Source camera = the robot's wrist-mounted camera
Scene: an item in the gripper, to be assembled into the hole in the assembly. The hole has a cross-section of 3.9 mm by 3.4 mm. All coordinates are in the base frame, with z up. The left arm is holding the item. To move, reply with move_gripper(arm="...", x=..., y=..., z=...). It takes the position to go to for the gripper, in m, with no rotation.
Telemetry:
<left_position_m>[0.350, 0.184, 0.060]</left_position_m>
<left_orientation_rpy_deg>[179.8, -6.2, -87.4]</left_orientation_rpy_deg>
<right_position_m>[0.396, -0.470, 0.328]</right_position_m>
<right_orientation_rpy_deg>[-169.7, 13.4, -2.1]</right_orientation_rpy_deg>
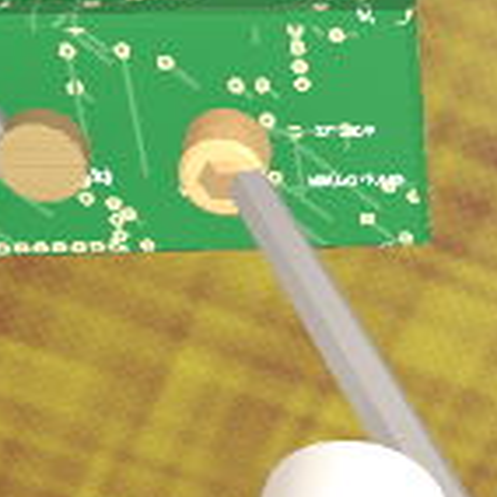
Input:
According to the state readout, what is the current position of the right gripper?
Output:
[0.396, -0.470, 0.328]
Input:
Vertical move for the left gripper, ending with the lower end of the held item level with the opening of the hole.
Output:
move_gripper(arm="left", x=0.350, y=0.184, z=0.057)
